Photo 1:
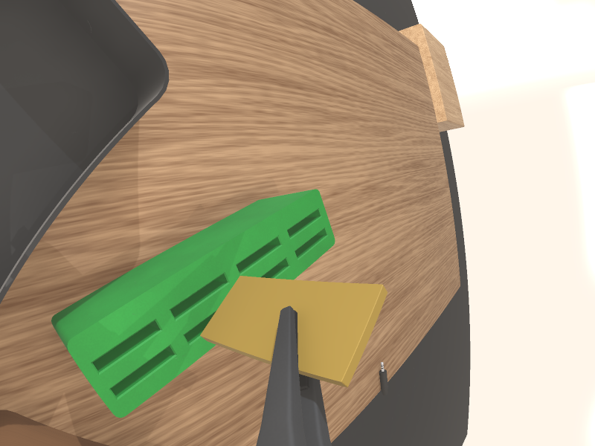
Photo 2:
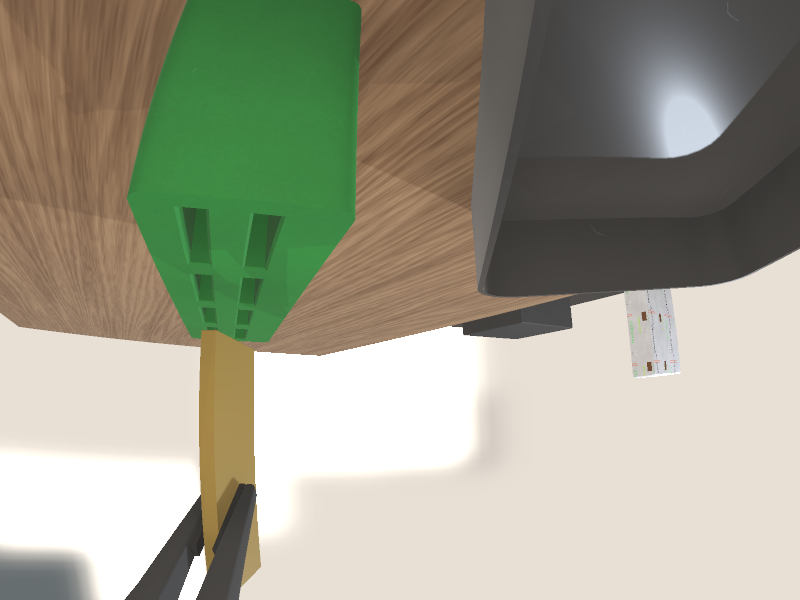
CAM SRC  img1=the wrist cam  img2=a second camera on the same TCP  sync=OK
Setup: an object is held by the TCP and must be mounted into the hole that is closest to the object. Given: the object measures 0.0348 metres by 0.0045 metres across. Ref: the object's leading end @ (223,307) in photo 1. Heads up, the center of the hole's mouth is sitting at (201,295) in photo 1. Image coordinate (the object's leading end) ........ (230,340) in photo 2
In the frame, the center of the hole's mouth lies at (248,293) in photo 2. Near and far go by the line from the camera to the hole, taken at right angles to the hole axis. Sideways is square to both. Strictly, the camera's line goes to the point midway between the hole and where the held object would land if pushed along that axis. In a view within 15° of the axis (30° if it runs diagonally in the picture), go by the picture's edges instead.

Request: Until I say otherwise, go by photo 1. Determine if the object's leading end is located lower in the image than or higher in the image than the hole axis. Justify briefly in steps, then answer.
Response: Tip at (223,307), hole at (201,295)
Gap along the axis ≈ 15.2 mm
Pushed straight in, it lands at (205,304)
Its miss has a component of 7.4 px toward the bottom of the picture
Scale that way ≈ 2.0 px/mm
Offset = 7.4 / 2.0 = 3.7 mm
=> lower

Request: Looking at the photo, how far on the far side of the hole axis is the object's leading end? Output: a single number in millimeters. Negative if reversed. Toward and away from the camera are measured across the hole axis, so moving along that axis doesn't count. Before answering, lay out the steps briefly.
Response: Photo 1: tip at (223,307), hole at (201,295)
Photo 2: tip at (230,340), hole at (248,293)
Let g be the gap along the axis, d the offset away from photo 1's camera, and s the offset downward in photo 1
s ≈ 3.7 mm
In photo 1 it looks 11.0 mm out along the axis: 0.53 g + 0.85 d - 0.02 s = 11.0
In photo 2 it looks 14.8 mm out along the axis: 0.97 g + 0.17 d - 0.16 s = 14.8
Solving: g = 15.3 mm, d = 3.5 mm
=> 3.5

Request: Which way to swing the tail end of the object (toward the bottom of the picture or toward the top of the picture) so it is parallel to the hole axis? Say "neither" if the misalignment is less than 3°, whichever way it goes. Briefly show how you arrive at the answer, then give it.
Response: Tip at (223,307)
50 mm back along its center line: (303,323)
If it were straight, that would be at (305,321)
The difference has a component of 2.7 px toward the bottom of the picture
At about 2.78 px/mm, that's 2.7 / 2.78 = 1.0 mm
Its tail end leans asin(1.0 / 50) = 1° that way, so its tip points toward the top of the picture
=> neither

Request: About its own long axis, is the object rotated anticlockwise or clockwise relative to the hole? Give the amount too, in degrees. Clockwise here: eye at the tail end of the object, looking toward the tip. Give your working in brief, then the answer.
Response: Across its tip, its midline runs from (203,338) to (242,278)
Matched to the hole, that would run from (194,328) to (249,288)
So it's rolled about 21° anticlockwise
=> 21° anticlockwise

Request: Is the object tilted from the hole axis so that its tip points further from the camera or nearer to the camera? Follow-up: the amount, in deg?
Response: 1° further
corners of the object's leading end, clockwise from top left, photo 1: (239,275), (245,281), (206,340), (199,335)
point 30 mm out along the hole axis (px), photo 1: (238,301)
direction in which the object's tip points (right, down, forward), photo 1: [-0.73, 0.08, 0.67]
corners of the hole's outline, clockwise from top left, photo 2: (242,278), (261,279), (253,305), (239,304)
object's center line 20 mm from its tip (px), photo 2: (229,405)
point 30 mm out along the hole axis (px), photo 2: (245,389)
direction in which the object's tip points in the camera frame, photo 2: [-0.04, -0.96, 0.27]
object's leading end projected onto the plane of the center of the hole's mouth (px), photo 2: (233,292)
